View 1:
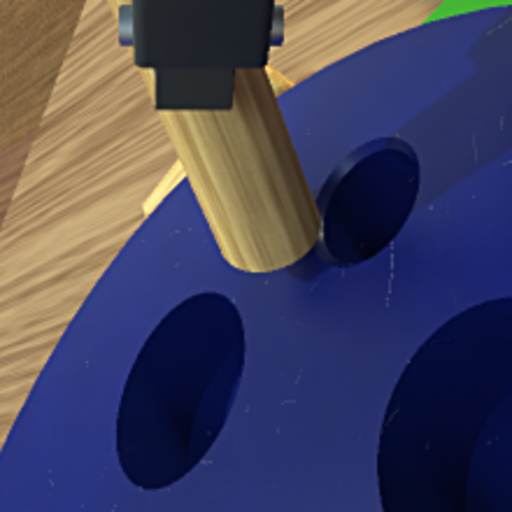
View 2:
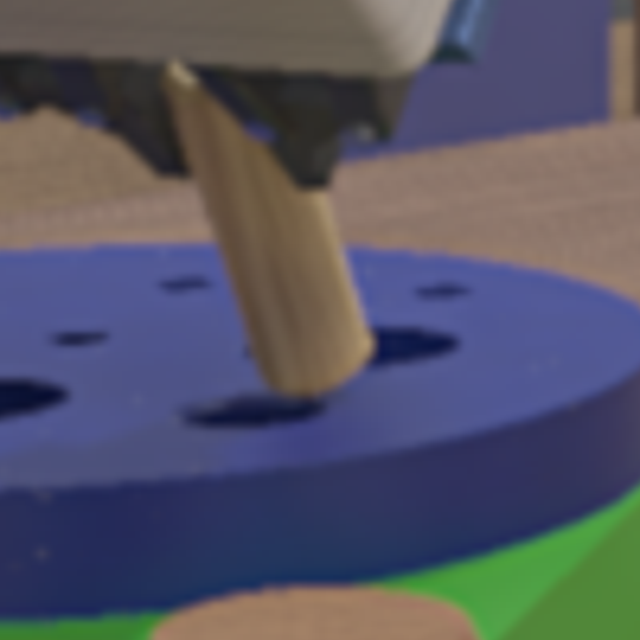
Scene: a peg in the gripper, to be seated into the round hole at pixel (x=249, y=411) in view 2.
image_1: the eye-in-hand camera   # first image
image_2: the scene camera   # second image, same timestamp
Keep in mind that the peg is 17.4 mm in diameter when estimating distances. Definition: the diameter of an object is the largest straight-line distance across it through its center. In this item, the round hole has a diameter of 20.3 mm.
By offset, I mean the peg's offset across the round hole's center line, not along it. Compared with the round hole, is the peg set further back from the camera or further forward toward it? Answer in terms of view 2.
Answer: Further back
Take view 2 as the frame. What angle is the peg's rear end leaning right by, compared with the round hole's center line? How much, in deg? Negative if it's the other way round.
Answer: -13
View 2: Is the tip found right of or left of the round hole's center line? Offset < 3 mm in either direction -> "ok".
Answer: right
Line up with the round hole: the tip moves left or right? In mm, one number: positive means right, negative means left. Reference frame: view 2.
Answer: -10.1
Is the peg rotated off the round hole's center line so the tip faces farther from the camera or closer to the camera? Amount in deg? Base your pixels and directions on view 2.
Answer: 27° farther
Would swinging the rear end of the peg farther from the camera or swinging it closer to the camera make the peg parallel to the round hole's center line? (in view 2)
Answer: farther
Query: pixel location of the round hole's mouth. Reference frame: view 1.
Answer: [362, 200]
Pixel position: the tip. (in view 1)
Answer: [273, 239]
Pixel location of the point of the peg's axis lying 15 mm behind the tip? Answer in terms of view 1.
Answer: [246, 174]
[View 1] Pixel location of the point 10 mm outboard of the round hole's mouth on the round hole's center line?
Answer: [318, 170]
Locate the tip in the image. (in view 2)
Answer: [316, 365]
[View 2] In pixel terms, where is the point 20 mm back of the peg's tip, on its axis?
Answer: [284, 263]
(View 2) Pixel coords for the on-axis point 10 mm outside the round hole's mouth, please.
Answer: [248, 343]
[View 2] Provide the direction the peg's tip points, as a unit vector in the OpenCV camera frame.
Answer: [0.19, 0.85, 0.49]
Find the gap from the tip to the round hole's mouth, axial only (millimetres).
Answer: 3.5
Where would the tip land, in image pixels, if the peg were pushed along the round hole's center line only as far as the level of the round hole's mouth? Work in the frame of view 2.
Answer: [317, 388]
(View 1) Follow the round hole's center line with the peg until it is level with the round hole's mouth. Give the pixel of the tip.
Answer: [288, 249]
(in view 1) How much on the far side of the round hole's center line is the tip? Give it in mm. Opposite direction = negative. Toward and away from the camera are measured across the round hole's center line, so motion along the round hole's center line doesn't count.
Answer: +10.2
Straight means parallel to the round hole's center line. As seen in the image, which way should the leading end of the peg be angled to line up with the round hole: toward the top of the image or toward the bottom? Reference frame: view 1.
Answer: top
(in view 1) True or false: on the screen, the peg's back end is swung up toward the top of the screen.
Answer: True
